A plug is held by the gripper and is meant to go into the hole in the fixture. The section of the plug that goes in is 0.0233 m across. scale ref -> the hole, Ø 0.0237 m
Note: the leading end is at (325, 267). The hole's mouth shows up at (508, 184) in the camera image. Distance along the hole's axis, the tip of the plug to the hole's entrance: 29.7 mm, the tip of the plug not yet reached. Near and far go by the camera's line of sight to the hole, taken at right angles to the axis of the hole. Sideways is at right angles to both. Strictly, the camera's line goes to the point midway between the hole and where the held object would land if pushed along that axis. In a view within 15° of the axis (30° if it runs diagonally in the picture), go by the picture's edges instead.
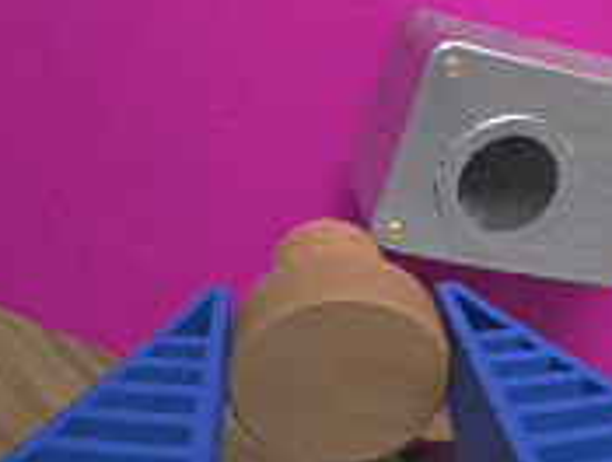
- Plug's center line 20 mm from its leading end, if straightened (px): (337, 324)
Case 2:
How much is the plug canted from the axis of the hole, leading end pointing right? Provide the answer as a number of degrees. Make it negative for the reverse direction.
1.9
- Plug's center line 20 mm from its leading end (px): (332, 324)
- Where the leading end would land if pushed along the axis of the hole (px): (312, 203)
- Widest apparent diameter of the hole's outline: 107 px
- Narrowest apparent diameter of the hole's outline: 90 px
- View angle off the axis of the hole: 29.0 degrees
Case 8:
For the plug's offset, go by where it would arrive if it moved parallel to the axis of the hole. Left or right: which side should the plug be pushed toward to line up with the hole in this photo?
right
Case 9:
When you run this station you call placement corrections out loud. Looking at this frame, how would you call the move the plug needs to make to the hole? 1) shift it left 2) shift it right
2
